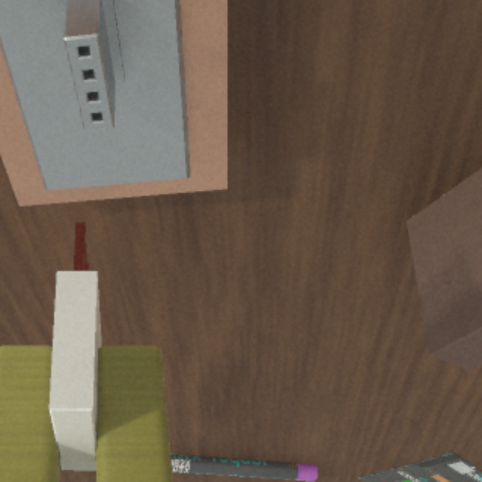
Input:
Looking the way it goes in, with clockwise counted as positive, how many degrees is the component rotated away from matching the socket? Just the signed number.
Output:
+6.5
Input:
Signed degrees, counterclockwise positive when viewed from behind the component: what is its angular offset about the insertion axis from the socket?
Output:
-6.5
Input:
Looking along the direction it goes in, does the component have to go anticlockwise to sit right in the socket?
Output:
Yes
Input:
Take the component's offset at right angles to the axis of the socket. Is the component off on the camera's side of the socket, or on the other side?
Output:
the camera's side
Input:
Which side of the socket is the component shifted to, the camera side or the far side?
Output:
The camera side, 1 mm.
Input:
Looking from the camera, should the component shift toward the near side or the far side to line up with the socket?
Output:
Far side
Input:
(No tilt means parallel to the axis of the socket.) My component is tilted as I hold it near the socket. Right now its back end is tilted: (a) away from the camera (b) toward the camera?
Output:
b
